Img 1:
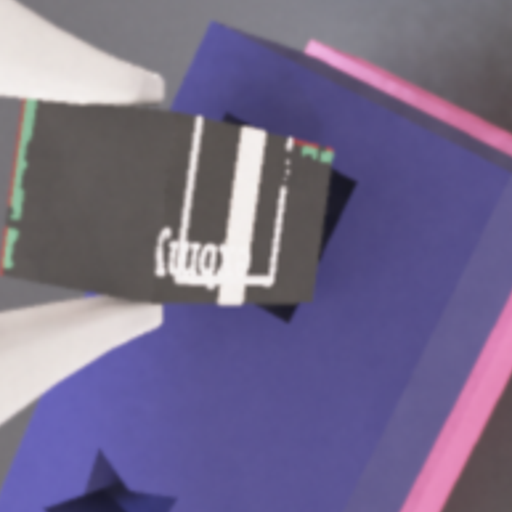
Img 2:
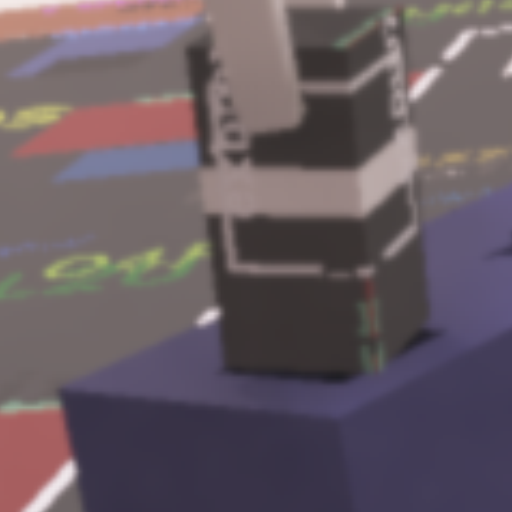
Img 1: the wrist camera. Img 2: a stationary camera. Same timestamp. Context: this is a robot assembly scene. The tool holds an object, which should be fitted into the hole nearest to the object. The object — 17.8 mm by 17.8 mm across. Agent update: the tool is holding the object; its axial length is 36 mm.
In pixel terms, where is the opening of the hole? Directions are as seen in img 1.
[256, 217]
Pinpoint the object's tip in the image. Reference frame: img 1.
[254, 215]
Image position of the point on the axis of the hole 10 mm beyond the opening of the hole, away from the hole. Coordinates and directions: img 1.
[223, 216]
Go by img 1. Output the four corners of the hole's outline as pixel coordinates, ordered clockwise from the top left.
[225, 111], [357, 181], [289, 324], [161, 250]
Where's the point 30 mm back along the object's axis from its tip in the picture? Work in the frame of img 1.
[116, 199]
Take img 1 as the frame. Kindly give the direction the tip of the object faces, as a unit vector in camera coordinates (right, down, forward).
[0.32, 0.09, 0.94]
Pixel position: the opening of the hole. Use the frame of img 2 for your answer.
[332, 351]
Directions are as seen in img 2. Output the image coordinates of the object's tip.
[328, 342]
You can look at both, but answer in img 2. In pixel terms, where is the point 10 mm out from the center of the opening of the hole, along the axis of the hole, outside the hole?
[317, 265]
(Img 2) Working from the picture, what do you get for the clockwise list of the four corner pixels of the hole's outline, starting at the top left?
[214, 372], [322, 321], [449, 331], [342, 384]
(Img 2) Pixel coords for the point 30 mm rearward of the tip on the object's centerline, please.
[301, 78]
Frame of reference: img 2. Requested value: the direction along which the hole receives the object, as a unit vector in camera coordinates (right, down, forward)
[0.13, 0.93, 0.33]
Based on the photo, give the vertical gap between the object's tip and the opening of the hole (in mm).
1.2 mm
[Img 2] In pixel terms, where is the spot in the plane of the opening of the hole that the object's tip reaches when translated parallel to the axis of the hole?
[330, 352]
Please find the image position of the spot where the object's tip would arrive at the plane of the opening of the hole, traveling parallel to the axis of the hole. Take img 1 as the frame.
[258, 215]
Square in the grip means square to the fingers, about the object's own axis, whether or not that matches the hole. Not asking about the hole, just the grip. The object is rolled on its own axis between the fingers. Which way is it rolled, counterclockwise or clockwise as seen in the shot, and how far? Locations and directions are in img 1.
Clockwise, 6°
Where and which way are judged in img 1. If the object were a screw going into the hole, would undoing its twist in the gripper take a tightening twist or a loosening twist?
It would take a loosening twist of 6 degrees.
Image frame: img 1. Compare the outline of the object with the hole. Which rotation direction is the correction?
Clockwise
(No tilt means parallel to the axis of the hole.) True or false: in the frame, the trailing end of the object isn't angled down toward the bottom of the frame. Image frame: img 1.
True
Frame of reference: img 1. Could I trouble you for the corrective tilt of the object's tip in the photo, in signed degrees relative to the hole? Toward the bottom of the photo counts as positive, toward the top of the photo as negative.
-2°
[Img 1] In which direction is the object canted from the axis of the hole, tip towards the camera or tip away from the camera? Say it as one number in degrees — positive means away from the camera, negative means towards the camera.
-5
